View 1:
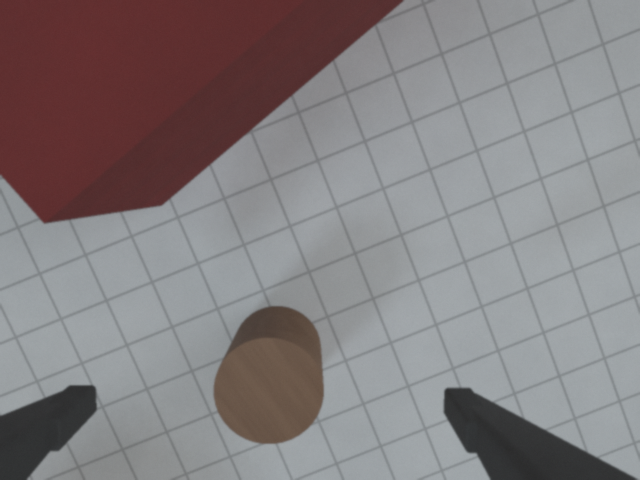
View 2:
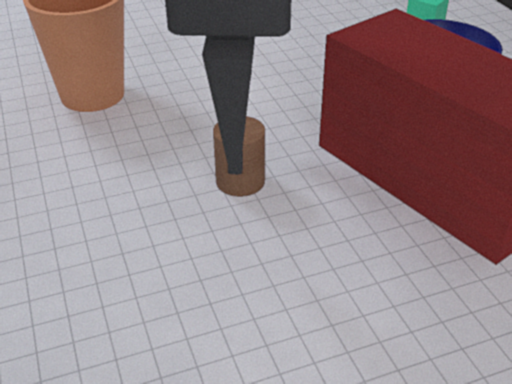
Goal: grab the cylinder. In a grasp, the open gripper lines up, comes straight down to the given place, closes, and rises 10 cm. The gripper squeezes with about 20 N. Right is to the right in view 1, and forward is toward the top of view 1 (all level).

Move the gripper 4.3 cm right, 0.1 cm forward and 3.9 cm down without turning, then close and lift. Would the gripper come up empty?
Yes.

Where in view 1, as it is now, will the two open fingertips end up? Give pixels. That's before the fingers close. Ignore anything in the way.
[262, 350] and [535, 353]
